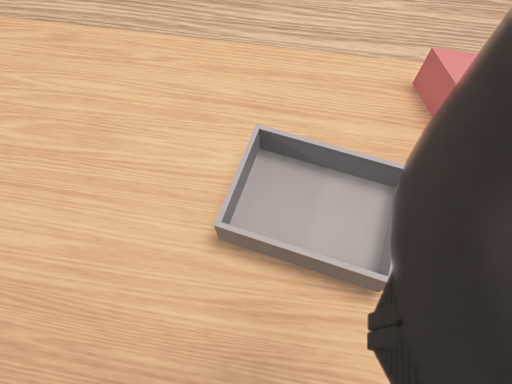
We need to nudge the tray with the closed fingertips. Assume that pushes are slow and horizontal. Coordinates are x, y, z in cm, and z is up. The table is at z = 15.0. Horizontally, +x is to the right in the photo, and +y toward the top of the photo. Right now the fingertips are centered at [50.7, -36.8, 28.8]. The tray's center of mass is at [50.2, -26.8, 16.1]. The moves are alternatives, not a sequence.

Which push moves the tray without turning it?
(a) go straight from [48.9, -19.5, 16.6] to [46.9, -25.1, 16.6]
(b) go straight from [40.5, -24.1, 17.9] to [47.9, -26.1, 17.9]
(b)
